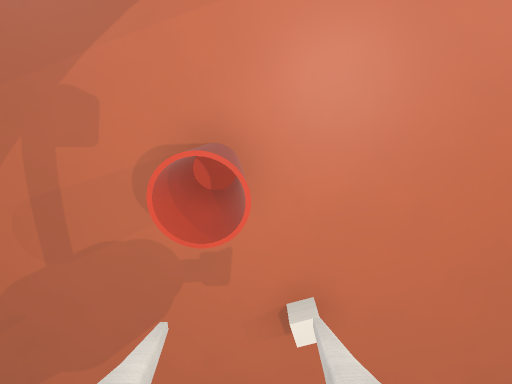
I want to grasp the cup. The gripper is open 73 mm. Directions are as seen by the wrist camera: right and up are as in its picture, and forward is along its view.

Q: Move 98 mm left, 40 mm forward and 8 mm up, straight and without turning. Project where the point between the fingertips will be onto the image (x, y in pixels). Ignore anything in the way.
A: (88, 284)

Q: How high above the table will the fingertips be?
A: 108 mm

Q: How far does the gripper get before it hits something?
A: All the way

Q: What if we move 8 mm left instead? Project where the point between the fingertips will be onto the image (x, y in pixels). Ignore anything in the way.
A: (225, 323)

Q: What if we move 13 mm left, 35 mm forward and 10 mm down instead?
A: (221, 315)
